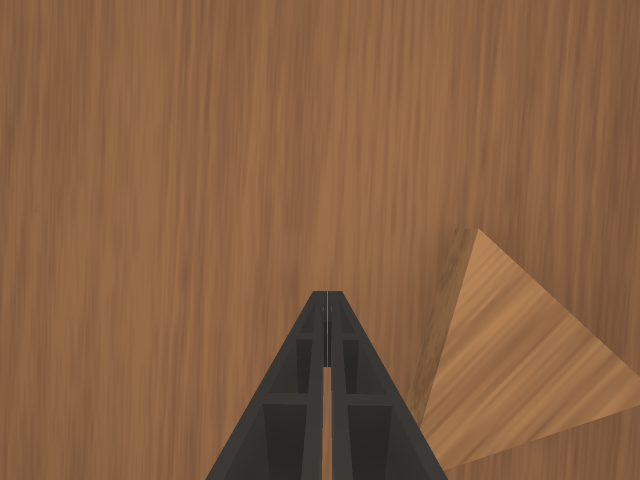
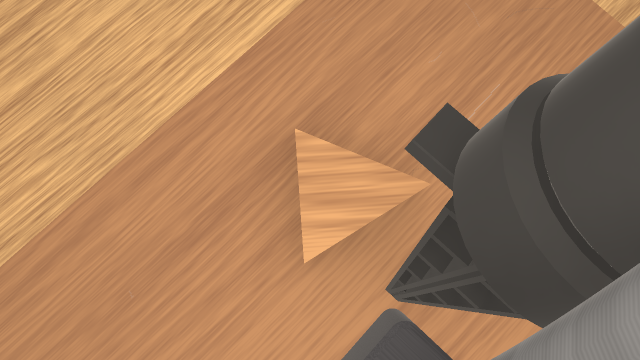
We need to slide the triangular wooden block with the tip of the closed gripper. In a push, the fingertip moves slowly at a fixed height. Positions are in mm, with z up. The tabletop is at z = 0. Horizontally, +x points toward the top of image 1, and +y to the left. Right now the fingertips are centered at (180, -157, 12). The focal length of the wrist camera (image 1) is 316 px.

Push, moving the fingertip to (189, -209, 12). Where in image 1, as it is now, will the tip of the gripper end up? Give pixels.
(493, 284)

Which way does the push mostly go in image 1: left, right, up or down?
right

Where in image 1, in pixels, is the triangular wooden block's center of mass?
(498, 359)

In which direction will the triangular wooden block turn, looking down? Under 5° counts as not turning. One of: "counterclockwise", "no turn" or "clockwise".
clockwise
